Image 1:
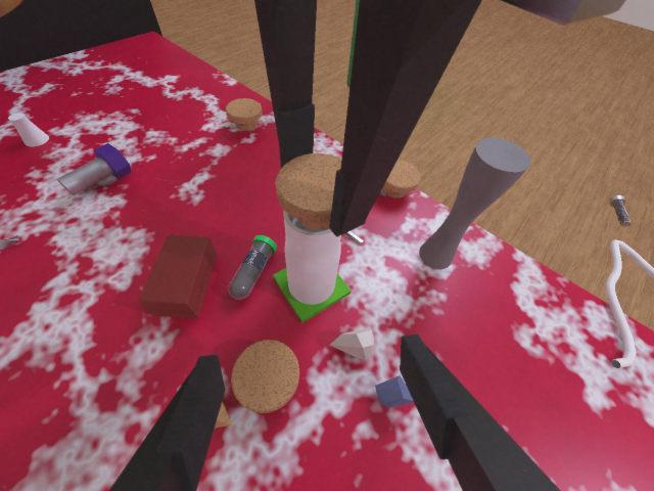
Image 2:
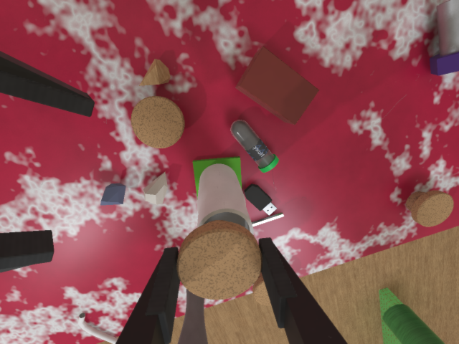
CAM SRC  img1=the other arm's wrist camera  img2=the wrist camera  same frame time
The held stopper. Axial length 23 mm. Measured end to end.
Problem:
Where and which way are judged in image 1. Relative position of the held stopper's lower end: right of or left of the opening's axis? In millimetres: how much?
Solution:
Right, 2.2 mm
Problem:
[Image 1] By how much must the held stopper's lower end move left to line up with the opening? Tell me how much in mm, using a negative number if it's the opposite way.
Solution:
+2.2
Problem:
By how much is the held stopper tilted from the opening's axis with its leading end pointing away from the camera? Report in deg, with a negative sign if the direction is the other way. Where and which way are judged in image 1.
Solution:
+1
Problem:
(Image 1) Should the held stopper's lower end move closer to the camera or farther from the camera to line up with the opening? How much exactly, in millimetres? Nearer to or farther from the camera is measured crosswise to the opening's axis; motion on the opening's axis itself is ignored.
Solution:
Farther, 3.9 mm
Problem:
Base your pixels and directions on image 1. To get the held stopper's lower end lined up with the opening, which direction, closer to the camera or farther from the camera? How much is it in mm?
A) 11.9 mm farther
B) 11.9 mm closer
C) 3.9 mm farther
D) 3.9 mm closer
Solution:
C
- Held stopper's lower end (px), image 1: (318, 211)
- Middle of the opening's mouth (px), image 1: (314, 211)
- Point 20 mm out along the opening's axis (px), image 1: (315, 185)
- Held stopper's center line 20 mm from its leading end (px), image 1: (318, 184)
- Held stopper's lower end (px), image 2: (218, 238)
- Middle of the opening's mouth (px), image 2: (225, 234)
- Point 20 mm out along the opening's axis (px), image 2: (228, 257)
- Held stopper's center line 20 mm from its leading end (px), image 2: (220, 263)
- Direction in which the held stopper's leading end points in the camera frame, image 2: [-0.10, -0.30, 0.95]
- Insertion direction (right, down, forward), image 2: [-0.10, -0.32, 0.94]
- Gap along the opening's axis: 4.4 mm
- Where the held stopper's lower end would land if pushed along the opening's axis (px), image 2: (218, 234)
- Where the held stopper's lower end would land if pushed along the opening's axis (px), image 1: (317, 216)
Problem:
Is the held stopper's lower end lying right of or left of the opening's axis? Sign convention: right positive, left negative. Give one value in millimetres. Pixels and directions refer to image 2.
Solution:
-4.5
